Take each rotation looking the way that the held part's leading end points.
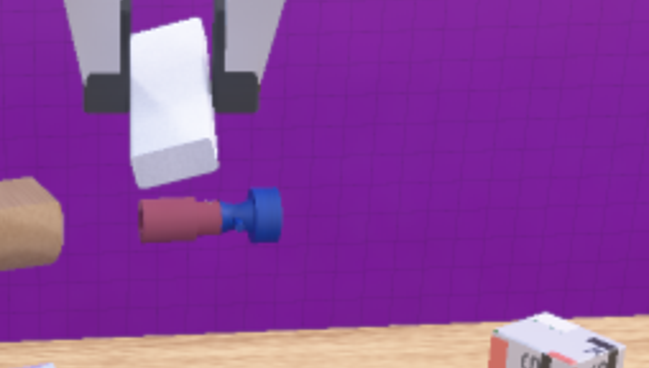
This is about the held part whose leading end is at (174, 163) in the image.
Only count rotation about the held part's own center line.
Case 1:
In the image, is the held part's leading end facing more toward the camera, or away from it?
Toward

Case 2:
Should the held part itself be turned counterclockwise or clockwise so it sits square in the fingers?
Counterclockwise

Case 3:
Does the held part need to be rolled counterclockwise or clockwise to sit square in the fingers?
Counterclockwise
